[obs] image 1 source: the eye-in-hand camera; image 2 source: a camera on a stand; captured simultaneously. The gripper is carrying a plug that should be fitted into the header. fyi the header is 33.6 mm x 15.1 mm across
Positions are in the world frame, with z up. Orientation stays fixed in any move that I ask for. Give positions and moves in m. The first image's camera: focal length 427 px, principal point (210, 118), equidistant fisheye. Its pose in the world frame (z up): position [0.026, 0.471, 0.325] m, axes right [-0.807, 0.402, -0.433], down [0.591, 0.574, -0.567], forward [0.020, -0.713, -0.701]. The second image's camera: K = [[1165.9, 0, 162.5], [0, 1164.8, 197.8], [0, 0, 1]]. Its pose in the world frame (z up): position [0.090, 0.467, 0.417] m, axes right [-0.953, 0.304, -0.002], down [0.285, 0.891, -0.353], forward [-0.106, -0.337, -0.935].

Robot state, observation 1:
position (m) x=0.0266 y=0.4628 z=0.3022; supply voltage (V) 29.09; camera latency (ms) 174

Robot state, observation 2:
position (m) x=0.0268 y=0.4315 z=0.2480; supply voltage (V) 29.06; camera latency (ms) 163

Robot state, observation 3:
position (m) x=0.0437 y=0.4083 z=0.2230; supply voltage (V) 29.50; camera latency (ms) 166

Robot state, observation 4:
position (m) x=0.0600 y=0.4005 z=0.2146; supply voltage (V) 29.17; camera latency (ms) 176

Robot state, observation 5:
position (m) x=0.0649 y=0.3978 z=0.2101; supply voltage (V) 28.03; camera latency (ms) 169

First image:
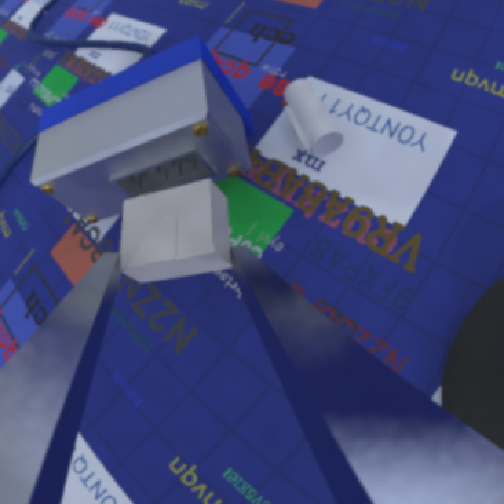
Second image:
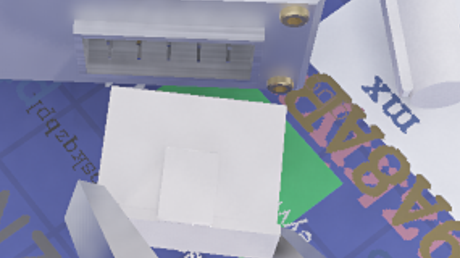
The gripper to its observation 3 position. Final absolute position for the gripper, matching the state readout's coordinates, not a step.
x=0.0437 y=0.4083 z=0.2230
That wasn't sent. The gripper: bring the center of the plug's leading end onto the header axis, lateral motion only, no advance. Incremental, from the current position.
x=0.0057 y=-0.0021 z=-0.0030
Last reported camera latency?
169 ms
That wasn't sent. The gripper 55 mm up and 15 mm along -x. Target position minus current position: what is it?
x=-0.0150 y=0.0000 z=0.0550
